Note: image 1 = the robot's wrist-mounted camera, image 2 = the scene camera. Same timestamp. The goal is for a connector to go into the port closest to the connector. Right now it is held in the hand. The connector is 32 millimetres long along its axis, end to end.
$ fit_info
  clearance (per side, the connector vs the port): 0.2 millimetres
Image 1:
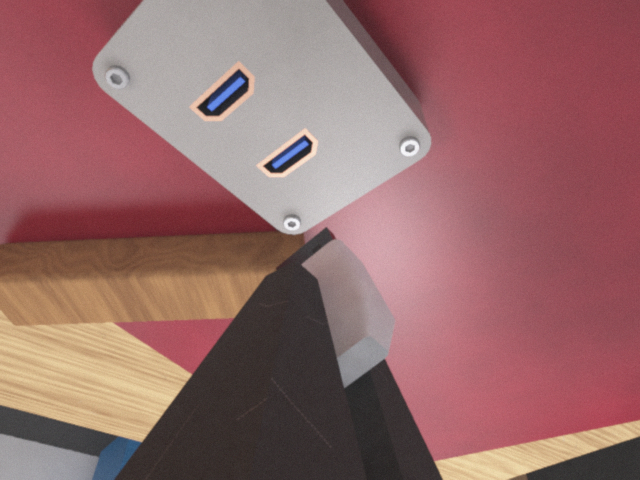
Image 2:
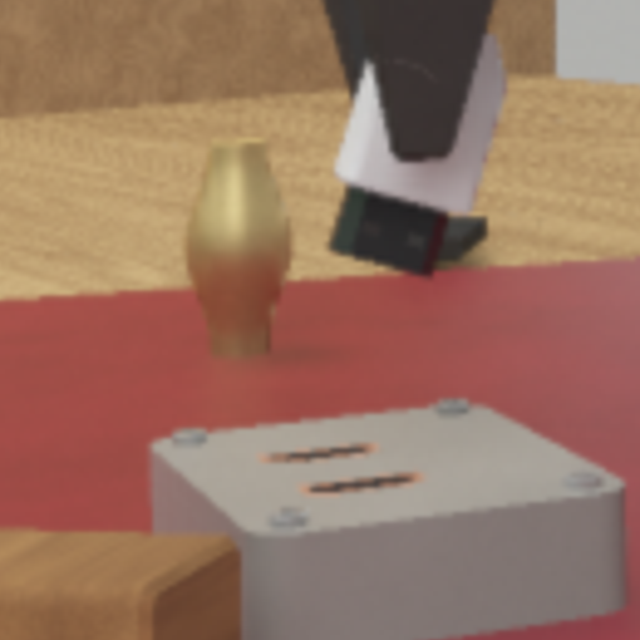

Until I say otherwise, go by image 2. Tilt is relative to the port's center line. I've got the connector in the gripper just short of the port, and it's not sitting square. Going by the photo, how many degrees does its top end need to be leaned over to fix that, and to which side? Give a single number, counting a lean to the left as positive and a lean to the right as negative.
18.0°
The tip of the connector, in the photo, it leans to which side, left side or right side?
left
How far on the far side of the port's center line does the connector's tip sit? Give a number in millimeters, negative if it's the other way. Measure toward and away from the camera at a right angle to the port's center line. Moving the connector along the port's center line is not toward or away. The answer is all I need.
-6
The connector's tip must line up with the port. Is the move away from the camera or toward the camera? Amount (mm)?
Away, 6 mm
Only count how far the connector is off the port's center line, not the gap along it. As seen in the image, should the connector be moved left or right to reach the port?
Left
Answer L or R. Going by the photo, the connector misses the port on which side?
R
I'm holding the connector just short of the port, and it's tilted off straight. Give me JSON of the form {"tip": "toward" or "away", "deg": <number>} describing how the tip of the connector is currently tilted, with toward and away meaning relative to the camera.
{"tip": "toward", "deg": 5.9}
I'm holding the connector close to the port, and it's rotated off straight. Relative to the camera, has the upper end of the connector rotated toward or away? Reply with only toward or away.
away
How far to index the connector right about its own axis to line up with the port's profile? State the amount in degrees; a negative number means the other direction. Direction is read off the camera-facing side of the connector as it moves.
4.0
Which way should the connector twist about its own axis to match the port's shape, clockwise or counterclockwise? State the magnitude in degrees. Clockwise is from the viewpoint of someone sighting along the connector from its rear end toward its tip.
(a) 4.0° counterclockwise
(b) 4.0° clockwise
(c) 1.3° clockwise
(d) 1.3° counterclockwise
a
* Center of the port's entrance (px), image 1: (289, 156)
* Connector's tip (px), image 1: (307, 253)
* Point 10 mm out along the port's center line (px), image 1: (287, 181)
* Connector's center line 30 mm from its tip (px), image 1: (347, 353)
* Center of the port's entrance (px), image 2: (364, 484)
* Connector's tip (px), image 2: (380, 265)
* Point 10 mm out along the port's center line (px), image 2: (362, 406)
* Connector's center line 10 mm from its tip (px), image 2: (403, 190)
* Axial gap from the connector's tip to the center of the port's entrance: 29 mm
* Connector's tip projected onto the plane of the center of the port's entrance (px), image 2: (383, 493)
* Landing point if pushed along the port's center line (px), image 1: (309, 171)
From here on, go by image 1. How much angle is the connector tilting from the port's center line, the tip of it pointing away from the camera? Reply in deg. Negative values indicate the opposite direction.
13.9
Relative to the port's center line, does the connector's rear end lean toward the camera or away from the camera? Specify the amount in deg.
Toward, 13.9°
